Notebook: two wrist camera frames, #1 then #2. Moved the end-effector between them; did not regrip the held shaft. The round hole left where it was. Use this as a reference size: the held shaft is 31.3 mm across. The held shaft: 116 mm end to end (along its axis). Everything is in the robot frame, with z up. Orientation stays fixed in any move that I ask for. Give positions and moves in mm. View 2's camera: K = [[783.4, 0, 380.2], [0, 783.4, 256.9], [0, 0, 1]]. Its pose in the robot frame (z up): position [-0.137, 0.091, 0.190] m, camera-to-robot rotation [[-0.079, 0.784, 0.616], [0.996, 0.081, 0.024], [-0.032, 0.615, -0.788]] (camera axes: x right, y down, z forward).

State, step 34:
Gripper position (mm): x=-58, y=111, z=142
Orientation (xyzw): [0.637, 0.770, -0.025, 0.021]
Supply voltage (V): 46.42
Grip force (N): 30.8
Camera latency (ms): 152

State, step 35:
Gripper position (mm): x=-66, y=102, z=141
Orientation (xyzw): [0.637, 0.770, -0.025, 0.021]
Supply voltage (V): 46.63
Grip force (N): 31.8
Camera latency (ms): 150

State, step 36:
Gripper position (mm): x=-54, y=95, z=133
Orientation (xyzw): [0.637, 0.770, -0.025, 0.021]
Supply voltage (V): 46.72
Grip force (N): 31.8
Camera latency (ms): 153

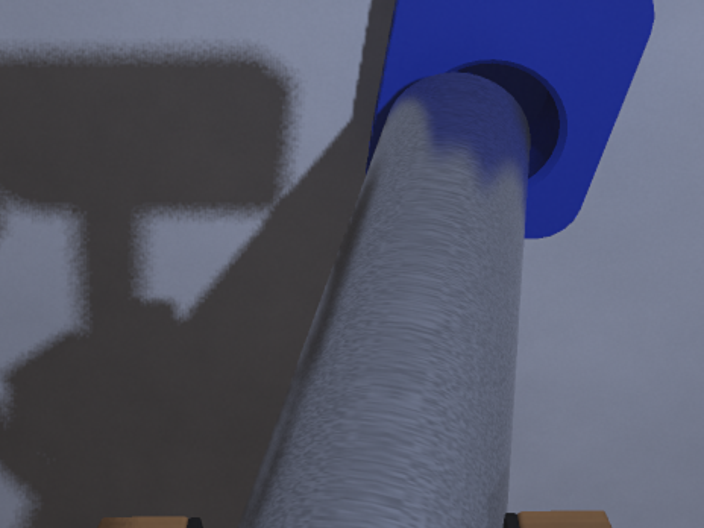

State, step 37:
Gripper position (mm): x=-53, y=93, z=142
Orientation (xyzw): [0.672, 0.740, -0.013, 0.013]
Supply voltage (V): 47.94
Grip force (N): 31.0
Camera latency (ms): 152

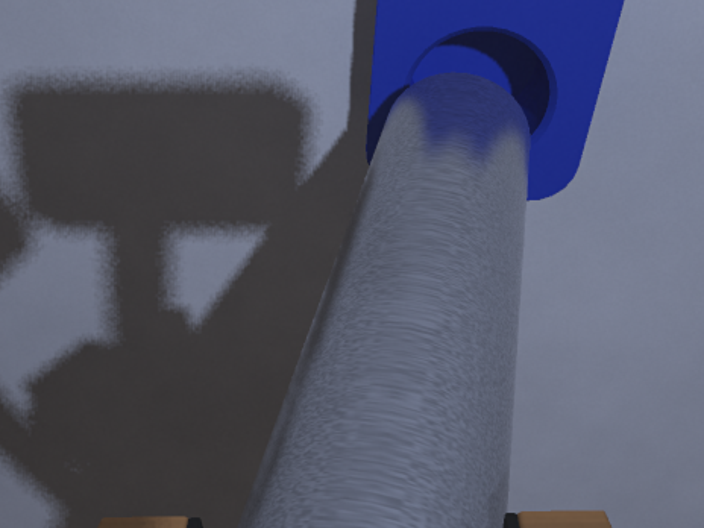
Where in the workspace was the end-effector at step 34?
x=-58, y=111, z=142
